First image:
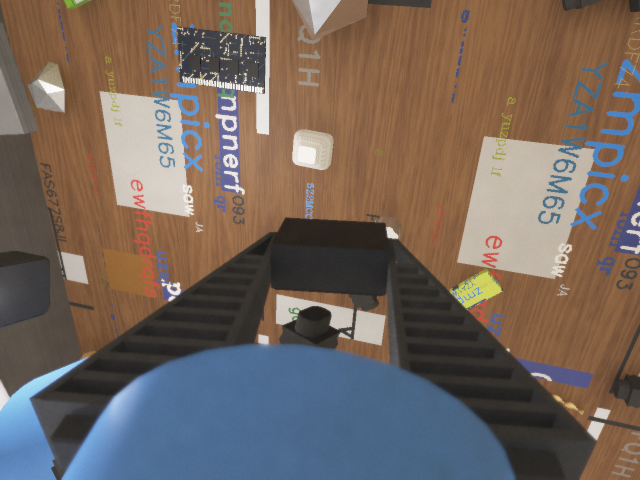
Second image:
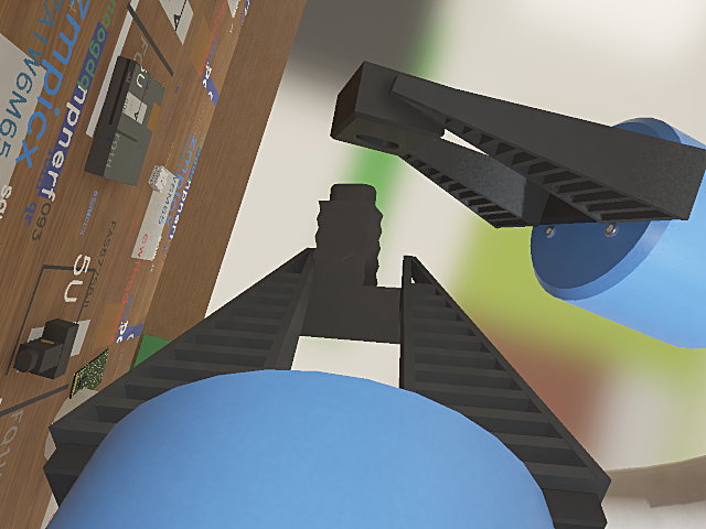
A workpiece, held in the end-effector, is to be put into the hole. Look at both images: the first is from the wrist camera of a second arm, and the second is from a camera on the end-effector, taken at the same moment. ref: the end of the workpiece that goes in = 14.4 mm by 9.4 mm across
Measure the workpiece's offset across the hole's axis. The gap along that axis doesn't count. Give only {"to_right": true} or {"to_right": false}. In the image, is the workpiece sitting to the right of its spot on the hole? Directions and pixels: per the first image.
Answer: {"to_right": false}
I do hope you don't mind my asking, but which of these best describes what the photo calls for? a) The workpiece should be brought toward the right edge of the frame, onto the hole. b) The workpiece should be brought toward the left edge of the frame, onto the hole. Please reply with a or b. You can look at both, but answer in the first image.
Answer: a
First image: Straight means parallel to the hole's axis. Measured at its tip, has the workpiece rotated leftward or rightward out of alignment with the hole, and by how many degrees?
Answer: Rightward, 10°
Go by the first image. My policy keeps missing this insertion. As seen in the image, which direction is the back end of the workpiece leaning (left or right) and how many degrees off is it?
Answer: Left, 10 degrees
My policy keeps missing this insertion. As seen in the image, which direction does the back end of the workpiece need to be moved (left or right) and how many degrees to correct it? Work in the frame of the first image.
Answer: Right, 10 degrees
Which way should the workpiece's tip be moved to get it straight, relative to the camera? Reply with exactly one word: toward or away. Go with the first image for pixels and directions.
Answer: toward
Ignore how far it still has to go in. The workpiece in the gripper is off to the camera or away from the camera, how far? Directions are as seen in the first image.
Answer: Away from the camera, 8 mm.
